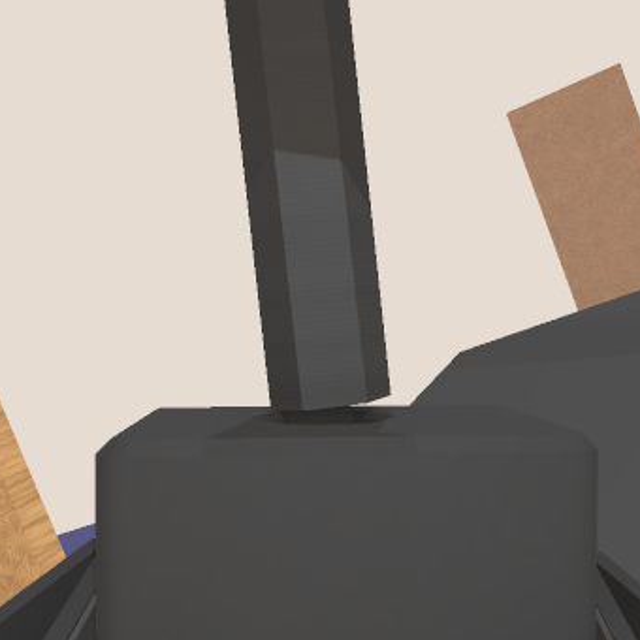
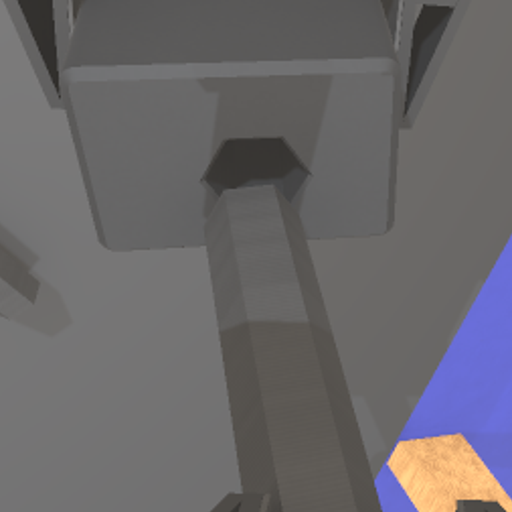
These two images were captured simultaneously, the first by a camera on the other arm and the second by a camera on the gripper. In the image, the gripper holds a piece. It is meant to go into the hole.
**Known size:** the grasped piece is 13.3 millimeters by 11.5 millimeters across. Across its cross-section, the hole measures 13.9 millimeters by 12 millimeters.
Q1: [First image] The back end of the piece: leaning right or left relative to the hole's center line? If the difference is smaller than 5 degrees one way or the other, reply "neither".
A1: Left
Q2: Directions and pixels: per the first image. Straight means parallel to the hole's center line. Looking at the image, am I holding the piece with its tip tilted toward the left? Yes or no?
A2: No
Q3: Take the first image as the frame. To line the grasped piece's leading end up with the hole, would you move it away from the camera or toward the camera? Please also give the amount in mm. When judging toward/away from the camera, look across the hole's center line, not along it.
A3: 6 mm toward
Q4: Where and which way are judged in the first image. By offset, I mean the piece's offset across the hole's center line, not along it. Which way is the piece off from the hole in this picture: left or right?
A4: right
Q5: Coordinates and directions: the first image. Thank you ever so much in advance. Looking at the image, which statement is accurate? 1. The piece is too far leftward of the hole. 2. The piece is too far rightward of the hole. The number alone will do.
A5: 2
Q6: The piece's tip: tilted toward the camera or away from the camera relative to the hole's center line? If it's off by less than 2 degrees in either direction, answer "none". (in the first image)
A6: none
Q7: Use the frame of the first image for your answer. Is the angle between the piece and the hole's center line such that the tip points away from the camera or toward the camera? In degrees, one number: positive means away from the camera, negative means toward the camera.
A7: 0
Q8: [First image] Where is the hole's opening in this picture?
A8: (324, 416)
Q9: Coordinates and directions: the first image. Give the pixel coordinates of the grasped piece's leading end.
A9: (331, 402)
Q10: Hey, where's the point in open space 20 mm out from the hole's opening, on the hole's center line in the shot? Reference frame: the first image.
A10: (324, 217)
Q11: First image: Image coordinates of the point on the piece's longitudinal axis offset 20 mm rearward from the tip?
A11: (311, 219)
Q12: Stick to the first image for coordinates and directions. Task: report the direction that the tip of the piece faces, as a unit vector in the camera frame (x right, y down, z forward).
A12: [0.11, 0.99, 0.04]
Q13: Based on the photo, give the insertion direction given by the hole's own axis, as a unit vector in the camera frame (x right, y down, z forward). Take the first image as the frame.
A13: [0.00, 1.00, 0.03]
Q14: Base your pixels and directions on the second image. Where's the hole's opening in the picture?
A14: (257, 179)
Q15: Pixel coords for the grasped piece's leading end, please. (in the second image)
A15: (251, 220)
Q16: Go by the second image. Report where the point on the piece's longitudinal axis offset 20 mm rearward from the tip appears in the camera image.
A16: (273, 322)
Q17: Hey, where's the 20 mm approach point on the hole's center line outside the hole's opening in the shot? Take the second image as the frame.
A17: (261, 280)
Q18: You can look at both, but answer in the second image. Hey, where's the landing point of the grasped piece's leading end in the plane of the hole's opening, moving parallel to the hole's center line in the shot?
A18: (251, 216)
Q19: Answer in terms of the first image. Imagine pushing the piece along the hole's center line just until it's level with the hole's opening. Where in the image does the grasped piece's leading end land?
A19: (331, 410)
